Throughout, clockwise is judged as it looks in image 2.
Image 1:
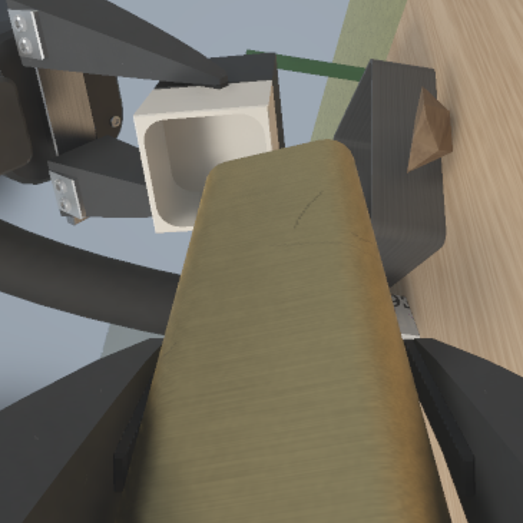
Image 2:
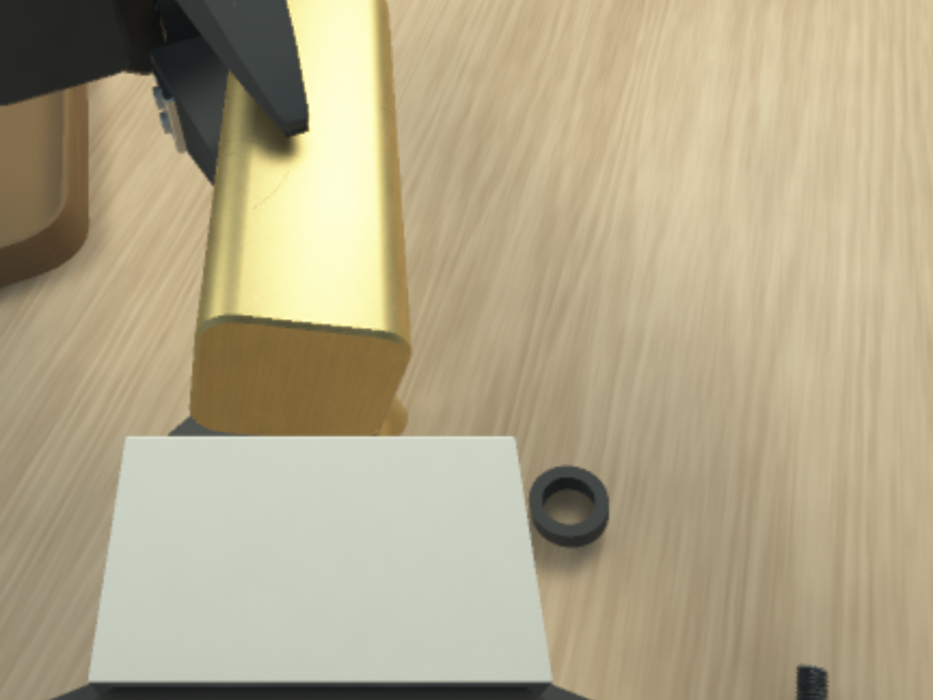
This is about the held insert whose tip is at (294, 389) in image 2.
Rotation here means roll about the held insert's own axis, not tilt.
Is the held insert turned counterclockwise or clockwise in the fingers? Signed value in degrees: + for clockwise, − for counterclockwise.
13
